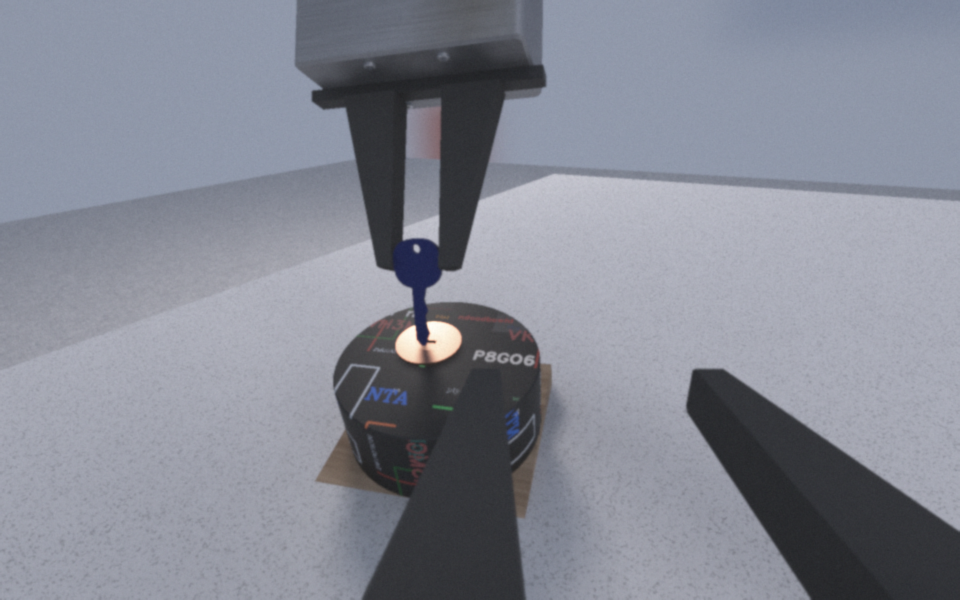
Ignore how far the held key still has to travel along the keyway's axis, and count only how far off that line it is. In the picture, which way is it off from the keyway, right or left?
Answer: left

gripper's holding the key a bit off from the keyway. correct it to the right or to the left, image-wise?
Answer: to the right

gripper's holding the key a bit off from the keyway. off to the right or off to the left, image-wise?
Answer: to the left

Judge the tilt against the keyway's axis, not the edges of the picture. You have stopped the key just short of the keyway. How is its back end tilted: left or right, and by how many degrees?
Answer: Right, 4°

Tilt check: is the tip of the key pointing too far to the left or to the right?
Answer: left

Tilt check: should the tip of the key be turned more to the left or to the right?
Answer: right

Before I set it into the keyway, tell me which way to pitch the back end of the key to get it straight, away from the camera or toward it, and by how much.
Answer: Toward the camera by 19°

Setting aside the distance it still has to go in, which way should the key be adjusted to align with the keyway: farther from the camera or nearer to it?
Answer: Farther

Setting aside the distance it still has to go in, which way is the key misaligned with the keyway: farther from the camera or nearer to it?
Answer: Nearer
